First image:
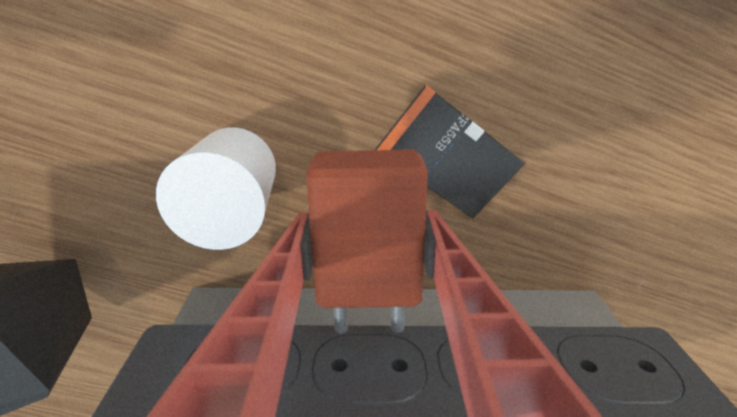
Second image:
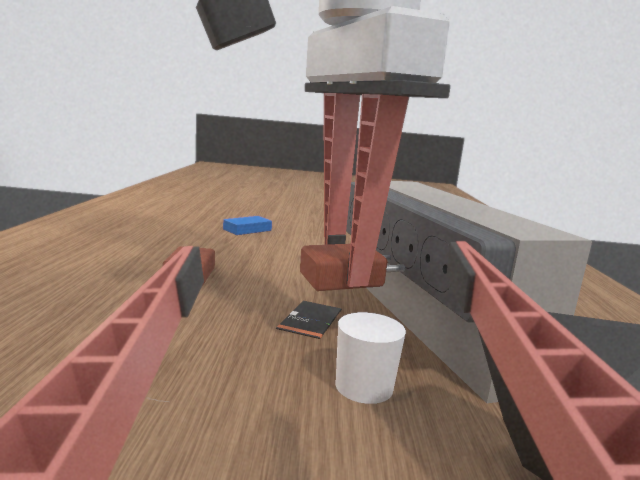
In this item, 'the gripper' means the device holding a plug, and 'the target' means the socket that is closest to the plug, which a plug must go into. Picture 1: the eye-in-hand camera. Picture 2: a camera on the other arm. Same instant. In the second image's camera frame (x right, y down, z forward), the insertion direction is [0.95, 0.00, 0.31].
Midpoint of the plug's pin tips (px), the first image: [369, 329]
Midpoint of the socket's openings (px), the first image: [369, 365]
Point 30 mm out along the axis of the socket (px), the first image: [372, 287]
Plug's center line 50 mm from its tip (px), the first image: [367, 193]
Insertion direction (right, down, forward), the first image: [-0.02, 0.90, 0.44]
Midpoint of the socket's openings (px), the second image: [403, 243]
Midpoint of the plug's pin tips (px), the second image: [396, 262]
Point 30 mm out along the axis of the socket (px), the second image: [360, 243]
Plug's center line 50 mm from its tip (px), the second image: [324, 266]
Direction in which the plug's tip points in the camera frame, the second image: [0.94, -0.03, 0.34]
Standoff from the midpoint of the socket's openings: 3.1 mm
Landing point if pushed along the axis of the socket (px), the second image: [401, 262]
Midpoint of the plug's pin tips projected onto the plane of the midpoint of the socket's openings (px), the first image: [369, 336]

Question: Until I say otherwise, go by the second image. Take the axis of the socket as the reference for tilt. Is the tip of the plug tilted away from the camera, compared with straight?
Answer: Yes

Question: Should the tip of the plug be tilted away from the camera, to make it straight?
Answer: No

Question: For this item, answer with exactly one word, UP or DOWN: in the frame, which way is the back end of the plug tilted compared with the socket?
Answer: DOWN

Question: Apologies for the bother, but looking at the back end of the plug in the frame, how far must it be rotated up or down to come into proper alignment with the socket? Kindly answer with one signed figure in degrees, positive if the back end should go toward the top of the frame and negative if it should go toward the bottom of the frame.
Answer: +2.1°

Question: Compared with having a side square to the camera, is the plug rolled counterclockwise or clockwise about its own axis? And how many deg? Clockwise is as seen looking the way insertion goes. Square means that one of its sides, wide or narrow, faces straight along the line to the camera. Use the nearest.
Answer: Clockwise, 21.1 deg

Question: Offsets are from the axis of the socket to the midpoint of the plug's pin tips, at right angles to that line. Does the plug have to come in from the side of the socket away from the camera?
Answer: Yes

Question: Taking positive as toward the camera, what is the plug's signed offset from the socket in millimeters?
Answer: -4.1 mm

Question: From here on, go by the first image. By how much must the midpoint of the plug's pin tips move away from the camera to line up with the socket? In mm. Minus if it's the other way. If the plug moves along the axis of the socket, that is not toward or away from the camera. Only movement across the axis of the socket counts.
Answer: -12.9
